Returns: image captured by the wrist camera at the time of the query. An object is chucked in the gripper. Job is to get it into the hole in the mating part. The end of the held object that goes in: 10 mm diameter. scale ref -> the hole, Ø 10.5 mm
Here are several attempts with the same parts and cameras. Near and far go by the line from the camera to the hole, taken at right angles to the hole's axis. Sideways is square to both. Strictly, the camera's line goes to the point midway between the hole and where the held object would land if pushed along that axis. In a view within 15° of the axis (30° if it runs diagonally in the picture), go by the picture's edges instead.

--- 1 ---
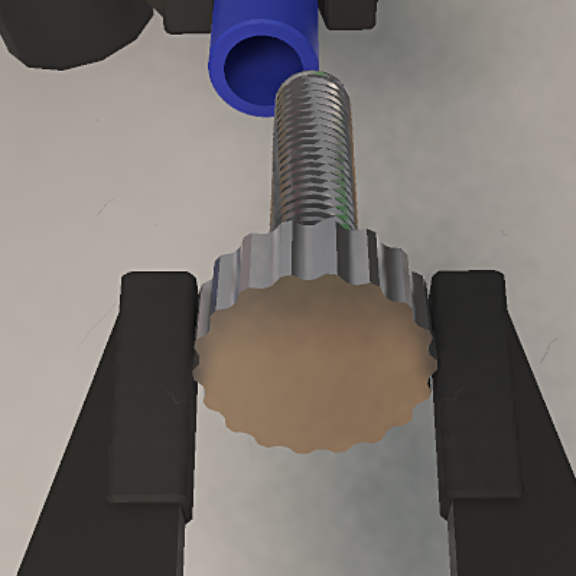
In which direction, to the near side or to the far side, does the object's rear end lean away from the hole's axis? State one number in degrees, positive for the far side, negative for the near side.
-2.6
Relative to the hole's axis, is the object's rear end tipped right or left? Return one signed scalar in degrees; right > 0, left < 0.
-0.2
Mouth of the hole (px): [263, 71]

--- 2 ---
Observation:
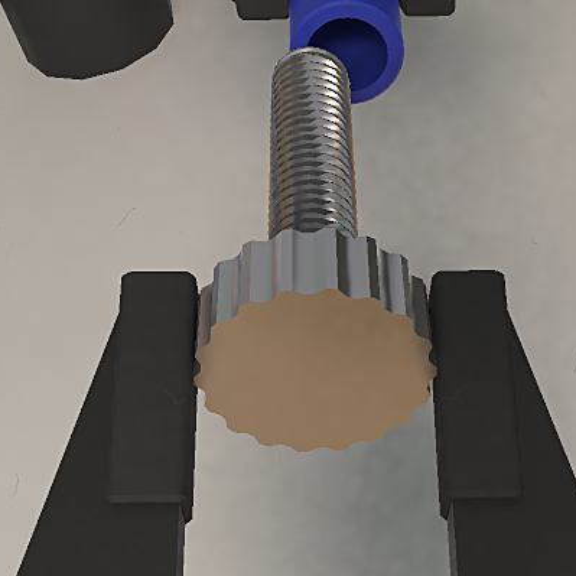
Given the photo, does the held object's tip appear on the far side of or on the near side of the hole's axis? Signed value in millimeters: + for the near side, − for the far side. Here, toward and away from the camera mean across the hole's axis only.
-1.3
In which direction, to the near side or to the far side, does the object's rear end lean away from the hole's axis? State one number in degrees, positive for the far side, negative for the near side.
+3.2
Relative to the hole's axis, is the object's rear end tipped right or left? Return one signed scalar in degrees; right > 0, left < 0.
+0.1
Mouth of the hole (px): [346, 55]

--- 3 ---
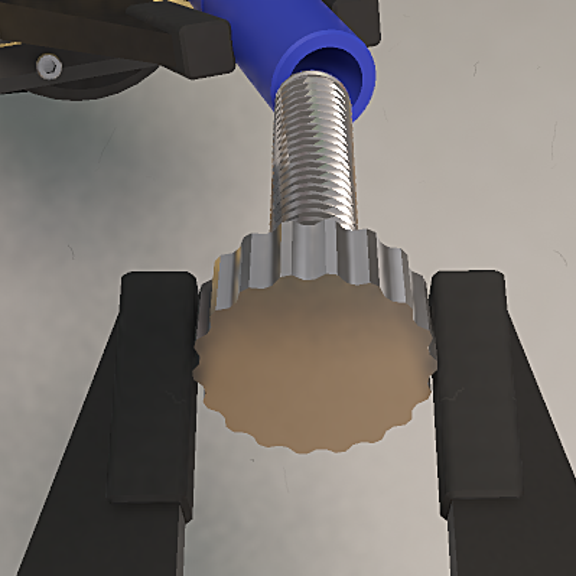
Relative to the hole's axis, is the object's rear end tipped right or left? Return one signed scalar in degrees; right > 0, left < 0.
-18.9
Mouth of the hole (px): [325, 86]

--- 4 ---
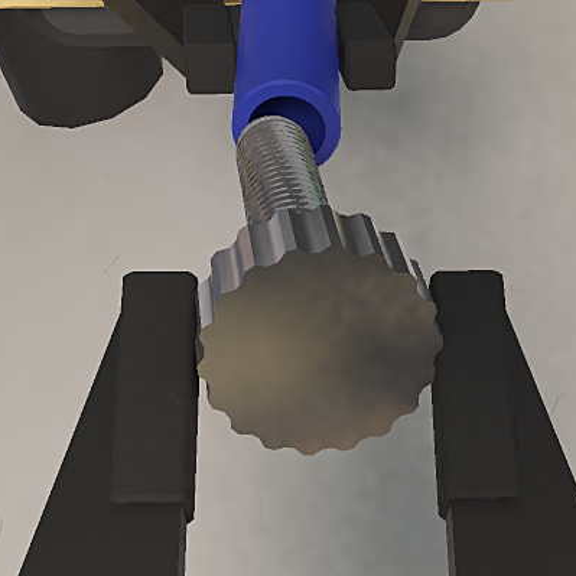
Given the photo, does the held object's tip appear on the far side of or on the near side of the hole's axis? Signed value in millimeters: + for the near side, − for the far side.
-0.2
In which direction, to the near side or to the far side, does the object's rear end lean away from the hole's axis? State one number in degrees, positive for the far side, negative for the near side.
-9.6
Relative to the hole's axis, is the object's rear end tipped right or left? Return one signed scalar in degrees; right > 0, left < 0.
+6.3
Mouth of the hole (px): [286, 130]

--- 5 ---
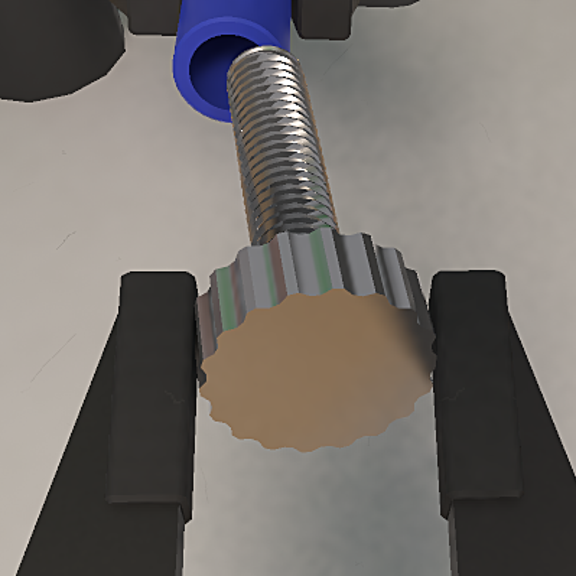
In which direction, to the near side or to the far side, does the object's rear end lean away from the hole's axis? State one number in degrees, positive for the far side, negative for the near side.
+4.7
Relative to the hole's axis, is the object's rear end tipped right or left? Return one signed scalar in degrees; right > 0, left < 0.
+7.9
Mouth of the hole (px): [231, 73]

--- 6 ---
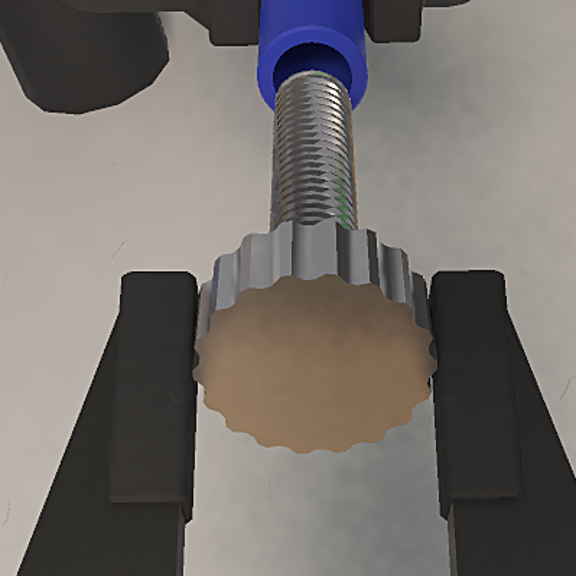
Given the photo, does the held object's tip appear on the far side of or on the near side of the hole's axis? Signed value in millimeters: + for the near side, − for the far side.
0.0
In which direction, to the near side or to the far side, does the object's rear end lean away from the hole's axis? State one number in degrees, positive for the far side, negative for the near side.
0.0
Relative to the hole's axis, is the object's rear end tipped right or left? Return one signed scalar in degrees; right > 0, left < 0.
0.0
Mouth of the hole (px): [312, 79]
